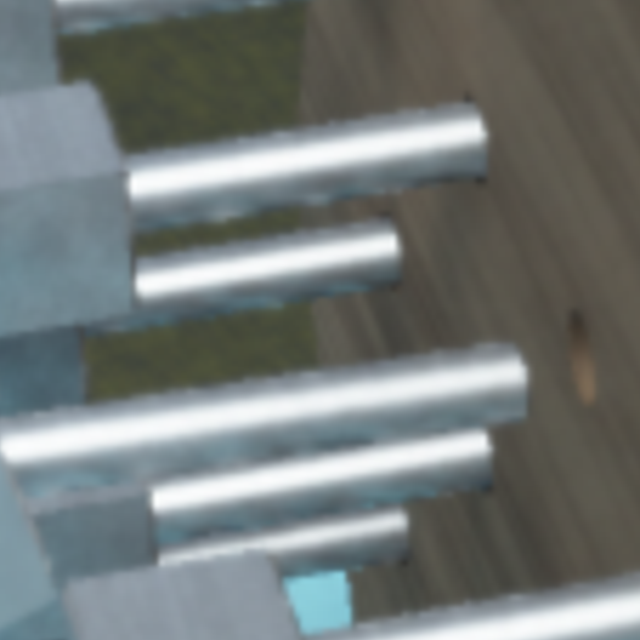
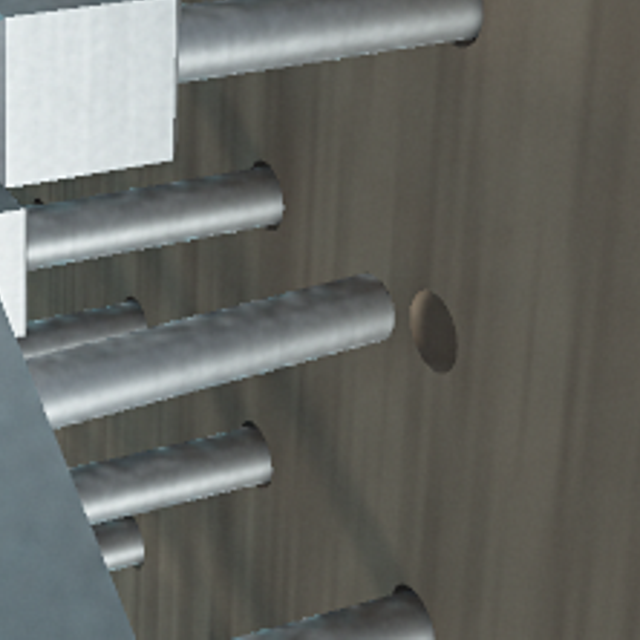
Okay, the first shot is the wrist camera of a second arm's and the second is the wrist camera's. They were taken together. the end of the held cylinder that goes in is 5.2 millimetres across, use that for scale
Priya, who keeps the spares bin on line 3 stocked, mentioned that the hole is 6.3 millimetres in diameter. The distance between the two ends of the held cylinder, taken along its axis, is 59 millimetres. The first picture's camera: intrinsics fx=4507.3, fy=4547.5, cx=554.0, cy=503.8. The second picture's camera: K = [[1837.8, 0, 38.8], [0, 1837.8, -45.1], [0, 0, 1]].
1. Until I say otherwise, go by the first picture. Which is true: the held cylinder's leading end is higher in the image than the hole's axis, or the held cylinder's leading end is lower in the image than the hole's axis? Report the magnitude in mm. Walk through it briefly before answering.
Tip at (521, 380), hole at (581, 356)
Gap along the axis ≈ 3.5 mm
Pushed straight in, it lands at (573, 371)
Its miss has a component of 13.7 px down in the image
Scale that way ≈ 15.73 px/mm
Offset = 13.7 / 15.73 = 0.9 mm
Final answer: lower, 0.9 mm
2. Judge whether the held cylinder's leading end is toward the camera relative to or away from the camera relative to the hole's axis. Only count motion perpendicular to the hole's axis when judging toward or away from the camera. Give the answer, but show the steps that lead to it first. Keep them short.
The first picture: tip at (521, 380), hole at (581, 356)
The second picture: tip at (377, 305), hole at (433, 331)
Let g be the gap along the axis, d the offset away from the first picture's camera, and s the offset downward in the first picture
s ≈ 0.9 mm
In the first picture it looks 4.1 mm out along the axis: 0.97 g + 0.23 d = 4.1
In the second picture it looks -2.8 mm across the axis (down is positive): -1.0 d + 0.05 s = -2.8
Solving: g = 3.6 mm, d = 2.8 mm
Final answer: away
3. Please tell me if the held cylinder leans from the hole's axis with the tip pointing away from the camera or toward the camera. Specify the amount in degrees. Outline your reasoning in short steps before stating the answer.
If it were straight, the held cylinder would be seen about 78° from end-on
It's seen about 75° from end-on
Its rear end leans 78 - 75 = 3° toward the camera, so its tip points away from the camera
Final answer: away, 3°
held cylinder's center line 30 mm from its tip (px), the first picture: (62, 450)
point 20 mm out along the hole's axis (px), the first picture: (275, 408)
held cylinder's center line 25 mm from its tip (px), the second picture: (81, 382)
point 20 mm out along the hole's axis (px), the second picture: (197, 383)
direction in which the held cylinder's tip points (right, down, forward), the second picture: [0.91, -0.15, 0.39]
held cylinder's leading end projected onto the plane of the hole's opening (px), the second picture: (417, 297)
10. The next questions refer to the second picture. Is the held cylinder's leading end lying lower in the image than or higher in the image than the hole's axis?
higher
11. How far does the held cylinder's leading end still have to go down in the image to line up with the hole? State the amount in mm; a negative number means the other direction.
2.8
